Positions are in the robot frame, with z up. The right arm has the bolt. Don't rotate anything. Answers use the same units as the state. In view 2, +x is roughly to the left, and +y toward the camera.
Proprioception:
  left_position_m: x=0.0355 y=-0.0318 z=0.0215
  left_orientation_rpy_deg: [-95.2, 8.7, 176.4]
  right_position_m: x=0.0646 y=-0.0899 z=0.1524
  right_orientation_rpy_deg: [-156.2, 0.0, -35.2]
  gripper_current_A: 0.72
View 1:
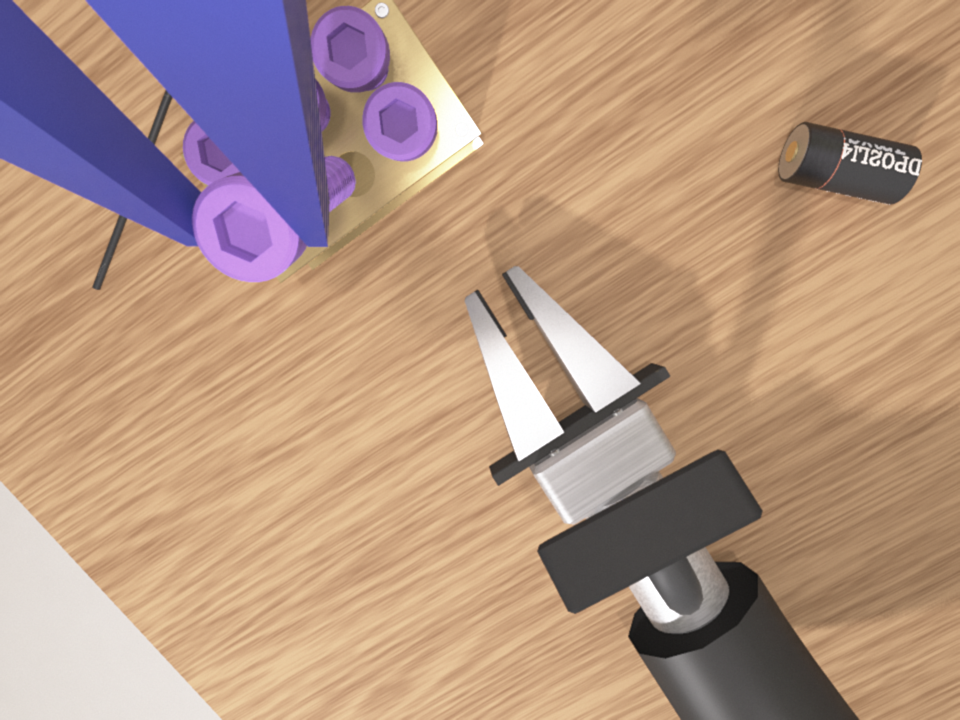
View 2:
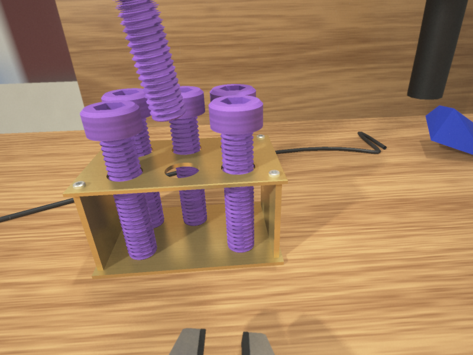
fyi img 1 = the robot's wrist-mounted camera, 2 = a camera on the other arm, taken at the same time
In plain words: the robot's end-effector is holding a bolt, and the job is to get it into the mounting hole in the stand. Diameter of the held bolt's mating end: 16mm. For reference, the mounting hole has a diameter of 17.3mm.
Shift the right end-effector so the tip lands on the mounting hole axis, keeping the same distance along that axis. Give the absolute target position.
x=0.0624 y=-0.0913 z=0.1524
